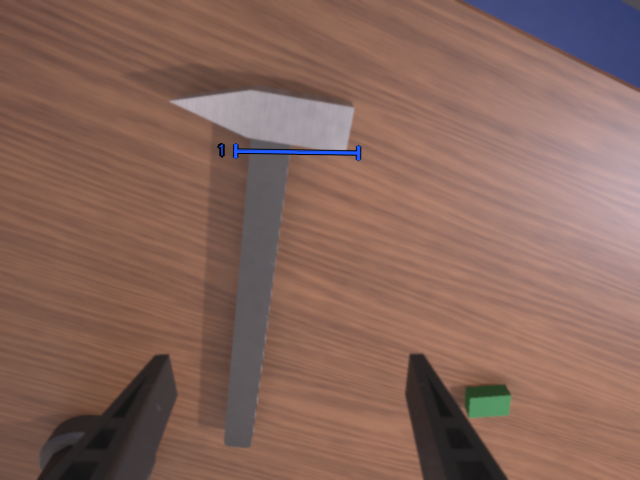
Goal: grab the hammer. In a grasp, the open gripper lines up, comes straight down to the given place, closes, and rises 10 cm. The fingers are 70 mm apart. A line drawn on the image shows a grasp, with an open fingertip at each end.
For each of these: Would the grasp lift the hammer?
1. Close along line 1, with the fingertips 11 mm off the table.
Yes
